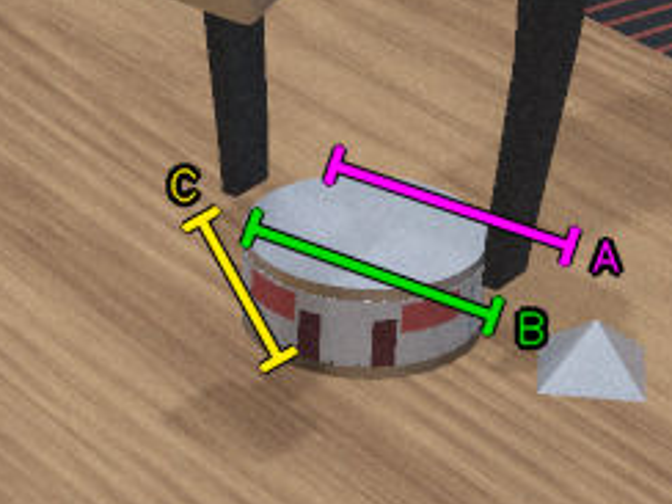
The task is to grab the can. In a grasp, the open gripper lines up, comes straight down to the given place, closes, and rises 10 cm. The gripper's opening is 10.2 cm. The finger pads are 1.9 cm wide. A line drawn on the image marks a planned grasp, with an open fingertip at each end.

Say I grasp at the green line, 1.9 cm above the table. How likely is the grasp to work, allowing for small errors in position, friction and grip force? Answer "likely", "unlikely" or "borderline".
likely
